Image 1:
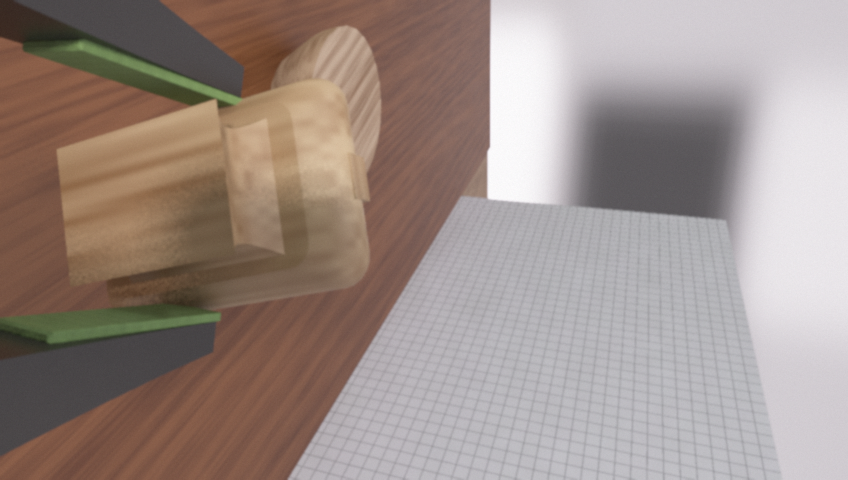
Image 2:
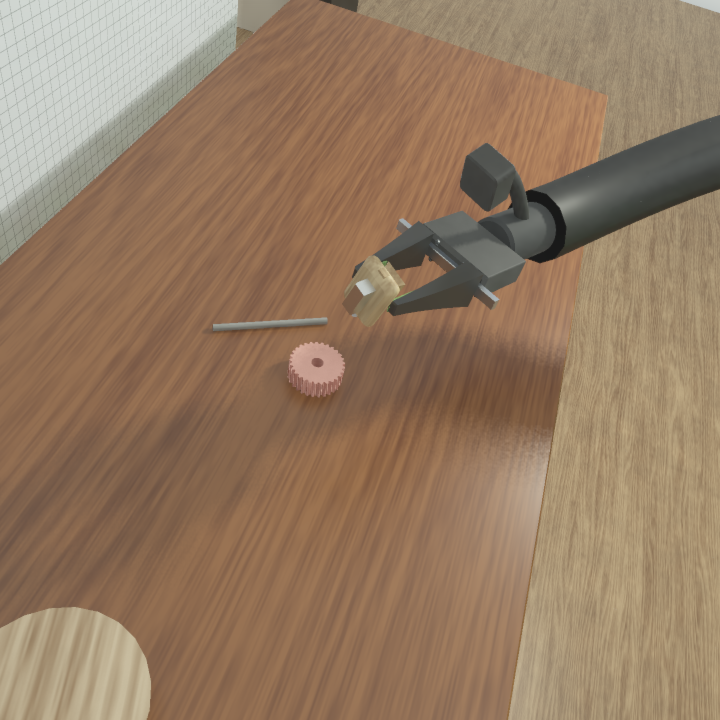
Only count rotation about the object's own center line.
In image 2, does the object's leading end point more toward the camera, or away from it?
toward

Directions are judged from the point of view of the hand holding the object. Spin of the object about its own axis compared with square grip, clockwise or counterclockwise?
counterclockwise

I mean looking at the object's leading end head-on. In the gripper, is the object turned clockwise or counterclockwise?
clockwise
